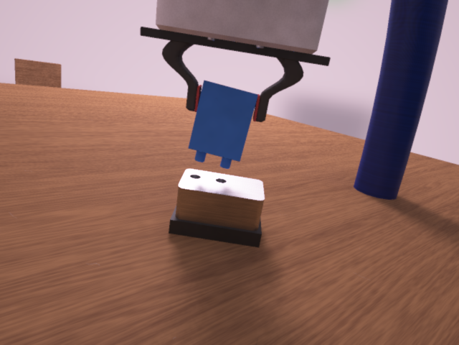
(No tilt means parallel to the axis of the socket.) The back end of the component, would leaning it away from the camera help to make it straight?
No

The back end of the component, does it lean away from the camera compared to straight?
Yes

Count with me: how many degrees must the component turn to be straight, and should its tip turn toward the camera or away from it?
7.7 degrees, away from the camera.

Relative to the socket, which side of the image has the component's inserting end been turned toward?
Left

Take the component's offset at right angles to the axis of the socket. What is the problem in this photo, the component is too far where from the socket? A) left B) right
B

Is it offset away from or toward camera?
Away
